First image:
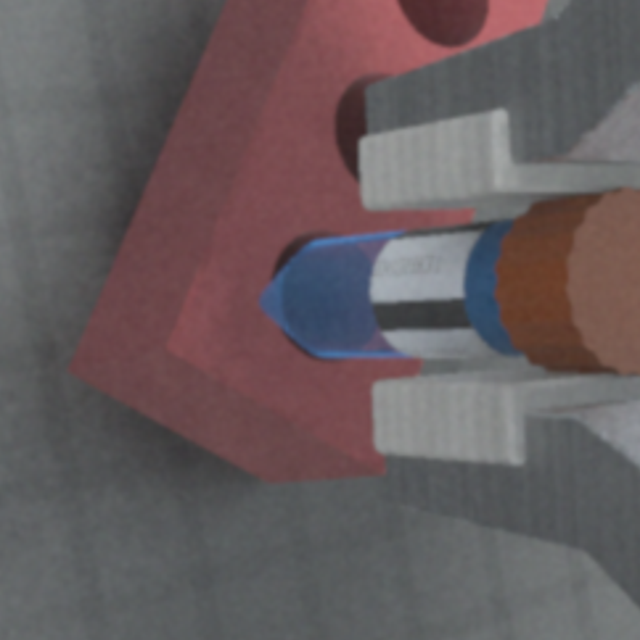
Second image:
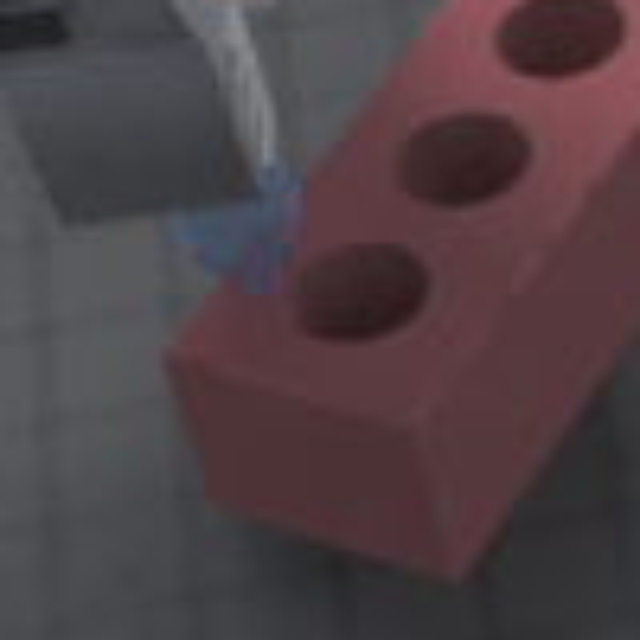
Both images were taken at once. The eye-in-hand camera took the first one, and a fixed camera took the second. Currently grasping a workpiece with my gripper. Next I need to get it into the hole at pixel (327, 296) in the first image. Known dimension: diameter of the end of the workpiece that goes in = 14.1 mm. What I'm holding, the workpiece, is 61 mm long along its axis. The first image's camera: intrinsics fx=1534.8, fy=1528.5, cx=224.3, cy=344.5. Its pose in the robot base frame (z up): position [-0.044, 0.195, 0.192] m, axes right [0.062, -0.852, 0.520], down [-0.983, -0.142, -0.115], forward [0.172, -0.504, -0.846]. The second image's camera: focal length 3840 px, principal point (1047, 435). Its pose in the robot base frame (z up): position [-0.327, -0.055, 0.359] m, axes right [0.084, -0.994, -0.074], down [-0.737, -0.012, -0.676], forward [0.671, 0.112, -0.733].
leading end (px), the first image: (270, 301)
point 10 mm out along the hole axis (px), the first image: (372, 284)
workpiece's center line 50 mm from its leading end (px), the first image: (553, 285)
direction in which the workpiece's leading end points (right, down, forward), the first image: [-0.53, 0.01, 0.85]
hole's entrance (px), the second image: (358, 292)
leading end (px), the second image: (263, 289)
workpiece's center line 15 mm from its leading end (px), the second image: (235, 211)
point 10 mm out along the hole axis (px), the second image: (342, 234)
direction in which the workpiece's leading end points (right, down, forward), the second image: [0.06, 0.59, 0.80]
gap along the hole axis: 3.3 mm
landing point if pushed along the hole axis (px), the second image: (269, 308)
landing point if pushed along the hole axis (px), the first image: (256, 305)

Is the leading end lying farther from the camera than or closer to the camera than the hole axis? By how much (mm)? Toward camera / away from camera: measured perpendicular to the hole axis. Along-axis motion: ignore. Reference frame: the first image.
closer, 11.1 mm

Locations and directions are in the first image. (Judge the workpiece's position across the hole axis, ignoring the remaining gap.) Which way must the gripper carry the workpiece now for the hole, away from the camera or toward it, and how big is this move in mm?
Away from the camera, 11.1 mm.

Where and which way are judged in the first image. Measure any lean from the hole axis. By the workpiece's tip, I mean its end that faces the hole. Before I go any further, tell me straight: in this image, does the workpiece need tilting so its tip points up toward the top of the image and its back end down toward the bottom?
No
